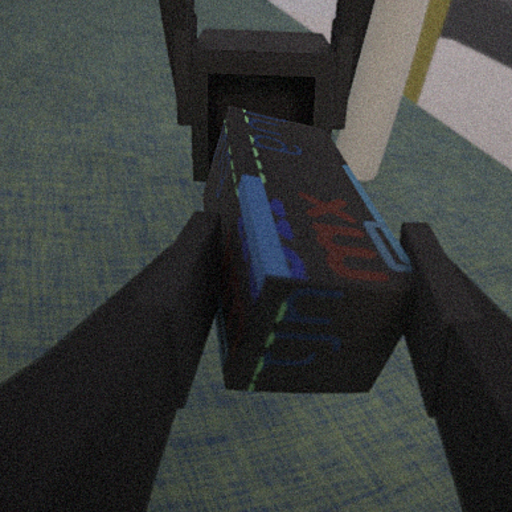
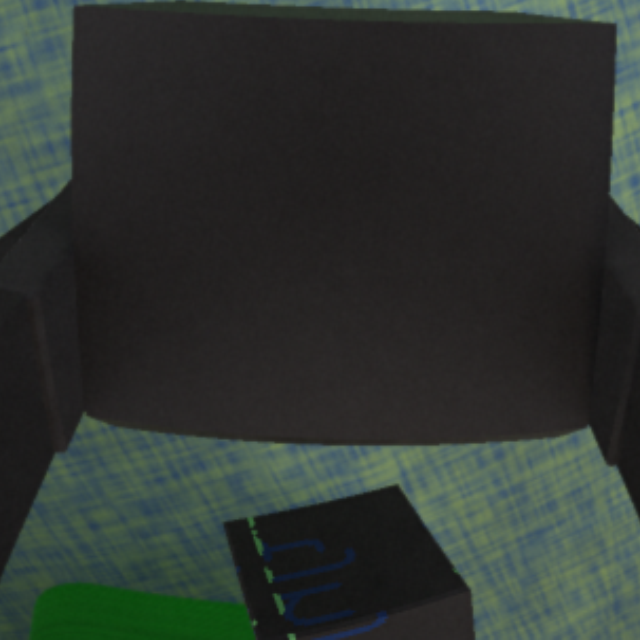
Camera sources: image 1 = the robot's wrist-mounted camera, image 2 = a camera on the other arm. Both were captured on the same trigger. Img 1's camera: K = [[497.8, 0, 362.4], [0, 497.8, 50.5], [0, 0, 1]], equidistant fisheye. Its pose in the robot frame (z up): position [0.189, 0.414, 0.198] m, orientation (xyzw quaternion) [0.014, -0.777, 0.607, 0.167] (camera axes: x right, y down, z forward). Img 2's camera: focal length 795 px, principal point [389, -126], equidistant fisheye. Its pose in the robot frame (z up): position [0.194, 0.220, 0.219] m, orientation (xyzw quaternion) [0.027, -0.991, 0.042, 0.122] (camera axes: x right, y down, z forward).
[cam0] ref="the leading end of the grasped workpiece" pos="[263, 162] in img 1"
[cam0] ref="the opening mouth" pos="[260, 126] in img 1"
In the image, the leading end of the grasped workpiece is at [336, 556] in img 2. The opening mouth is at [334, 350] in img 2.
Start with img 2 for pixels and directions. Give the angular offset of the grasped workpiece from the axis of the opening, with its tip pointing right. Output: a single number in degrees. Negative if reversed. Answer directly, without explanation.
-7
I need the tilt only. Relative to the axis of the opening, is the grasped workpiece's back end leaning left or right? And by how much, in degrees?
7° right
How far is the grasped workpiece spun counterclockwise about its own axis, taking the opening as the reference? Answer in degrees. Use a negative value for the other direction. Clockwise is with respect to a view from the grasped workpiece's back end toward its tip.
-16
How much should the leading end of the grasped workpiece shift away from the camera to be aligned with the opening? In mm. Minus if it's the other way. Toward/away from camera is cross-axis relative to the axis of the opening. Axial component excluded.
2.0
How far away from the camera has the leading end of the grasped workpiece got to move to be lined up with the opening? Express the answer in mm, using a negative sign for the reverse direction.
2.0
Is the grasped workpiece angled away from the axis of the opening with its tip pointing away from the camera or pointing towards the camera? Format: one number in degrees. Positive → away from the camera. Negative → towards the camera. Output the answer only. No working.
-3
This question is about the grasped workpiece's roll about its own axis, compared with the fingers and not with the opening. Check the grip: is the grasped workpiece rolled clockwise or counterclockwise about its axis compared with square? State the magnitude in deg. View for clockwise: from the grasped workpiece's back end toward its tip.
17° clockwise
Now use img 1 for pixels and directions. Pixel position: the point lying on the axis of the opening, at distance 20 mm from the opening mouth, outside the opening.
[260, 151]
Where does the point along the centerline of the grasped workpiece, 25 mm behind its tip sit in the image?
[280, 215]
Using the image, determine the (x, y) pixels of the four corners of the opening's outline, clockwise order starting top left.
[207, 73], [315, 76], [310, 174], [209, 172]
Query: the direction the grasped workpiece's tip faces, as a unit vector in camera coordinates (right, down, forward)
[-0.32, -0.26, 0.91]
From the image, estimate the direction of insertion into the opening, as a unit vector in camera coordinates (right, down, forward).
[-0.20, -0.21, 0.96]
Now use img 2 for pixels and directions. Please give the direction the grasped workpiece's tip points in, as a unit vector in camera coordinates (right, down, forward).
[-0.10, -0.99, 0.09]
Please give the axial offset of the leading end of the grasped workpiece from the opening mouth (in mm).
31.6
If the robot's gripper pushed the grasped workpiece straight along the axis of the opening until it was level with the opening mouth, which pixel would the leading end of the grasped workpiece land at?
[338, 358]
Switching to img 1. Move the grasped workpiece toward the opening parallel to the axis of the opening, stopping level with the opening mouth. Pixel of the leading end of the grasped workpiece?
[262, 120]
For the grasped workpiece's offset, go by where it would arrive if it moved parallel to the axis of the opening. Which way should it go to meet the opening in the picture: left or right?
Left
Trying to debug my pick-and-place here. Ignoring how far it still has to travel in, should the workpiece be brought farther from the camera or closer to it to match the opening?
Farther
